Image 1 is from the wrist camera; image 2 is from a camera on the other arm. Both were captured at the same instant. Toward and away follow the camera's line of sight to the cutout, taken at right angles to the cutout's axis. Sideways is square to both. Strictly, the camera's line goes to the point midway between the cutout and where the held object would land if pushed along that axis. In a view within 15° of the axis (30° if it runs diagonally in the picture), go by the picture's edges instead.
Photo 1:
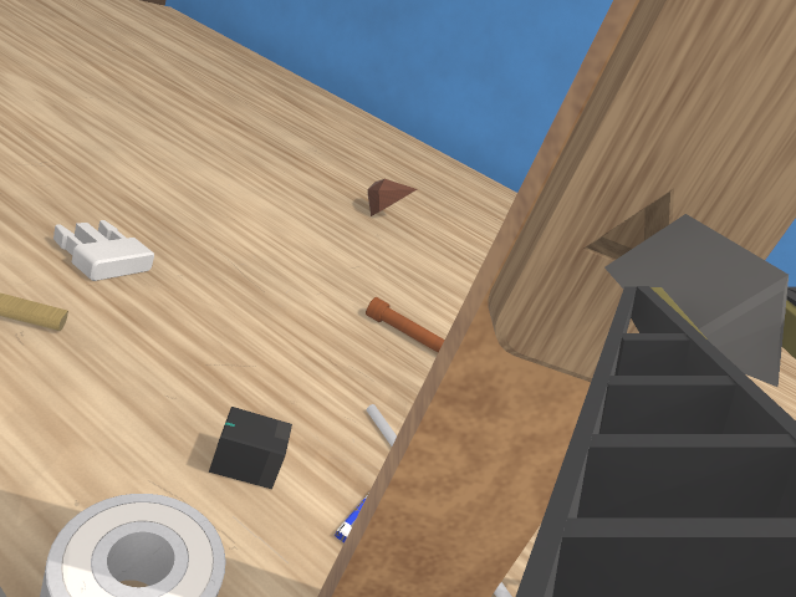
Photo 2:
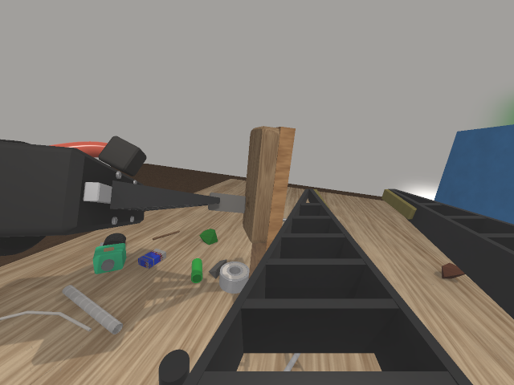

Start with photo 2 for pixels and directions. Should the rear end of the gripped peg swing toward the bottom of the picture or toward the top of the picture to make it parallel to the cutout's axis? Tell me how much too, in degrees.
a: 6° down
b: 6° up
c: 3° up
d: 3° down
a
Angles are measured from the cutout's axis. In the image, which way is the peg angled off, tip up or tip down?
Tip down
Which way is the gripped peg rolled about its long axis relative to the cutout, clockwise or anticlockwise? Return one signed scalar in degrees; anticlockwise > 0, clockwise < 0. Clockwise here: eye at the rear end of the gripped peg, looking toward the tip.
-1
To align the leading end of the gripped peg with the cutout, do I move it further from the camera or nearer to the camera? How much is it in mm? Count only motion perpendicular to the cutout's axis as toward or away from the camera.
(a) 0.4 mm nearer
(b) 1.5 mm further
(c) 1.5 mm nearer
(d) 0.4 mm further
b
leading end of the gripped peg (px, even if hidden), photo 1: [655, 259]
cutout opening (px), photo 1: [641, 241]
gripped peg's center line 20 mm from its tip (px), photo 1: [710, 306]
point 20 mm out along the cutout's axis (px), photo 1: [691, 295]
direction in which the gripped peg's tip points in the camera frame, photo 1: [0.03, -0.36, 0.93]
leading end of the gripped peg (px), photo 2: [244, 205]
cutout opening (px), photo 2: [247, 203]
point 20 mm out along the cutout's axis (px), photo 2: [225, 203]
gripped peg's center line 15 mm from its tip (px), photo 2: [227, 203]
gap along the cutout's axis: 3.4 mm
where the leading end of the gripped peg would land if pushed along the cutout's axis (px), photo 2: [248, 205]
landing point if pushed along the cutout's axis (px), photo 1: [648, 251]
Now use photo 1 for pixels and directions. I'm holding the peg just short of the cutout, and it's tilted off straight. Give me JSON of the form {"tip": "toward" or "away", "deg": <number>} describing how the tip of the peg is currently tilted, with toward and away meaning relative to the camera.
{"tip": "away", "deg": 5}
